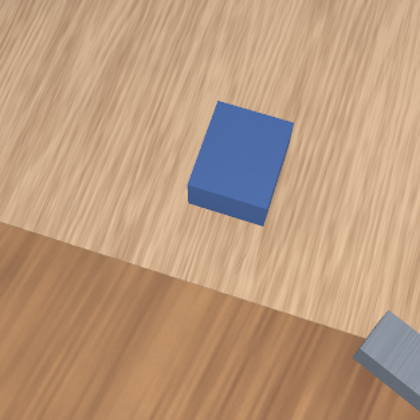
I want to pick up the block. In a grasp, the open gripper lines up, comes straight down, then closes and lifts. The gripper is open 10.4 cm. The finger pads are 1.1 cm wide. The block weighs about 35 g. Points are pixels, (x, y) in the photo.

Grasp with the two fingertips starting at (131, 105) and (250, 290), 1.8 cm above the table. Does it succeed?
No.
